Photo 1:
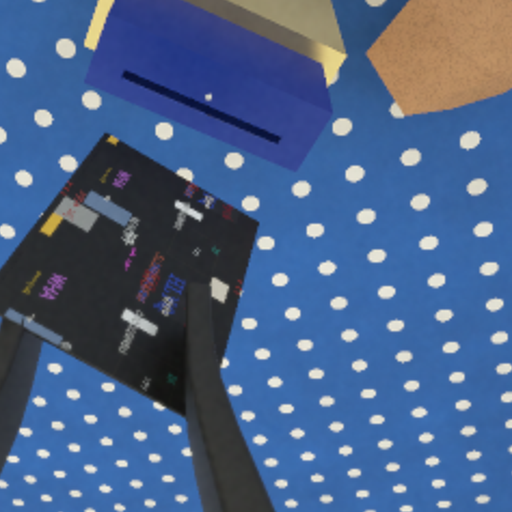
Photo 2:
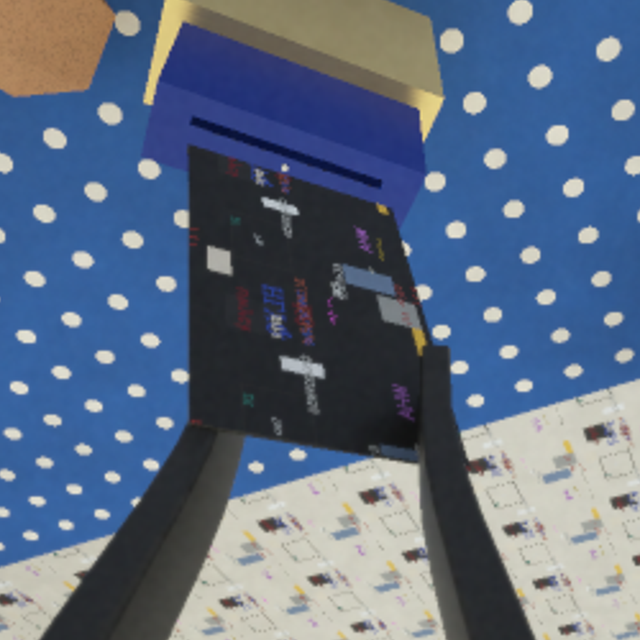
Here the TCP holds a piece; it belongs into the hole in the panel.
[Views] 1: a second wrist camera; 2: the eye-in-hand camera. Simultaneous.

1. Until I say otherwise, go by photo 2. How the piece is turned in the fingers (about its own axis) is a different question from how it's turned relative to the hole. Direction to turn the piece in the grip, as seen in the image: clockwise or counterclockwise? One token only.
counterclockwise
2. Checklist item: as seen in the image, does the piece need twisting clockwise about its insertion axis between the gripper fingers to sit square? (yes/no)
No
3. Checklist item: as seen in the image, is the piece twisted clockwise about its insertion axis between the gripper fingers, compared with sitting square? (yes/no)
Yes
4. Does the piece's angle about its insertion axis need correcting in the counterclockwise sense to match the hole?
Yes.
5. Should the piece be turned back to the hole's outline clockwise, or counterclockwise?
counterclockwise
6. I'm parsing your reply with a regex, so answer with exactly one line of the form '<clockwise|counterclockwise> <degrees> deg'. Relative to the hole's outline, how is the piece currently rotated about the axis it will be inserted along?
clockwise 4.2 deg
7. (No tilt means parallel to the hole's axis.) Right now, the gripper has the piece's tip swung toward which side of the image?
Left
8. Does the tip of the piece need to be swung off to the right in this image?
Yes.
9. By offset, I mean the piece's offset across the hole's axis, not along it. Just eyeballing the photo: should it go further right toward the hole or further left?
It should go further left.
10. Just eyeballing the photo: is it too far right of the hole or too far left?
It's too far right.
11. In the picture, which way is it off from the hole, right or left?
right
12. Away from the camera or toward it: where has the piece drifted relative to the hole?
Toward it
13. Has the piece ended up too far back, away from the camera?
No
